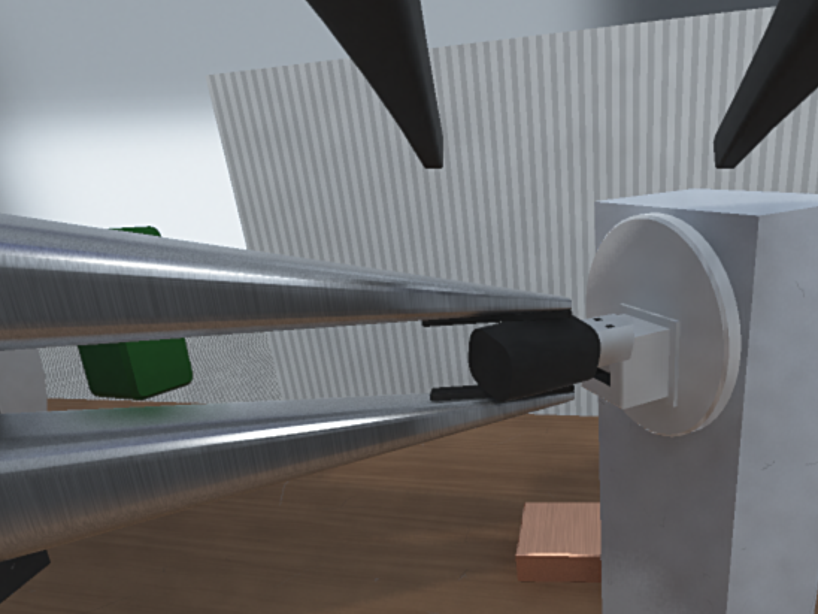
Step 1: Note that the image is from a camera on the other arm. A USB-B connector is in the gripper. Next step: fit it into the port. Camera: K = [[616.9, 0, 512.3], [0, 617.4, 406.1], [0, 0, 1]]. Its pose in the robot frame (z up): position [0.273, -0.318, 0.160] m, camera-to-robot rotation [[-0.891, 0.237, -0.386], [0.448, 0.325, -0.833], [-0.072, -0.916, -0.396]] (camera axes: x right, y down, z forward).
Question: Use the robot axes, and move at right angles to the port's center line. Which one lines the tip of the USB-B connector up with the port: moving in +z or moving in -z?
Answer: -z
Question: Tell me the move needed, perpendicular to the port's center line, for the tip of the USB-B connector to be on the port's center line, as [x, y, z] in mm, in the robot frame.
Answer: [0.0, -11.2, -10.4]
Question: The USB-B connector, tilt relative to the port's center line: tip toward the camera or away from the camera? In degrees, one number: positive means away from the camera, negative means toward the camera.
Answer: 9.2
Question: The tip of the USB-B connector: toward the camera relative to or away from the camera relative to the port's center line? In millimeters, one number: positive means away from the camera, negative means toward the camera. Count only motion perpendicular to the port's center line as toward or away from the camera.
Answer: -14.3
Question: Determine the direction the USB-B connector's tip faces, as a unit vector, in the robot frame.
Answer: [-0.99, -0.15, -0.06]
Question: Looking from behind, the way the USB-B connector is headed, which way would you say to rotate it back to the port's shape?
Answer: Counterclockwise.
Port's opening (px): (599, 365)
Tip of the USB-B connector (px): (621, 334)
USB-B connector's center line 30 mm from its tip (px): (500, 362)
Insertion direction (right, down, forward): [0.89, -0.24, 0.39]
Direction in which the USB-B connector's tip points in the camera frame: [0.82, -0.23, 0.53]
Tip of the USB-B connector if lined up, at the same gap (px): (591, 367)
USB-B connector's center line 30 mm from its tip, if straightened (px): (488, 365)
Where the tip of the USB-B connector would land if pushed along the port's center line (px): (629, 333)
